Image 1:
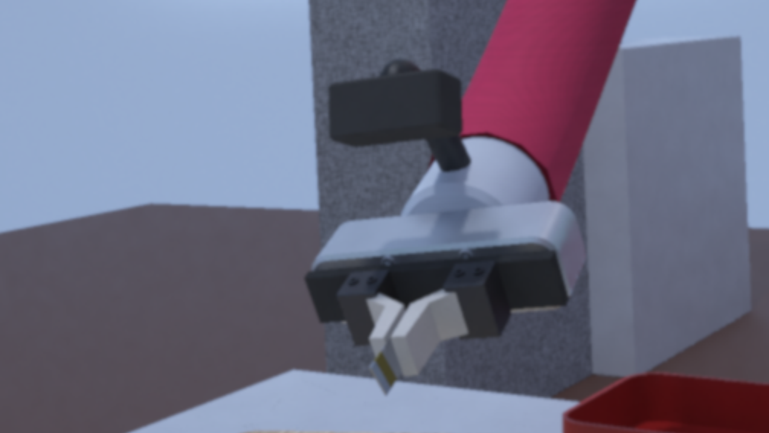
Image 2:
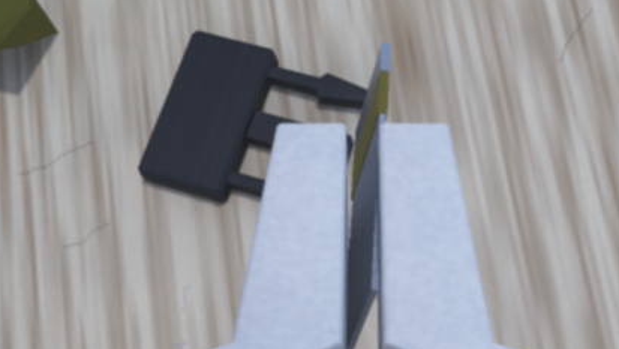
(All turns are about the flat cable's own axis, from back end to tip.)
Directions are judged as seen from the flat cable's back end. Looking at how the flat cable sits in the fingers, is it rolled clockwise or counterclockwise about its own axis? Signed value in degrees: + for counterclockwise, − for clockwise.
-12
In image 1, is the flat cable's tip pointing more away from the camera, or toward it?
toward
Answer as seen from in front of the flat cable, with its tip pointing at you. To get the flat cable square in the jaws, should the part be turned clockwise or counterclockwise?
clockwise
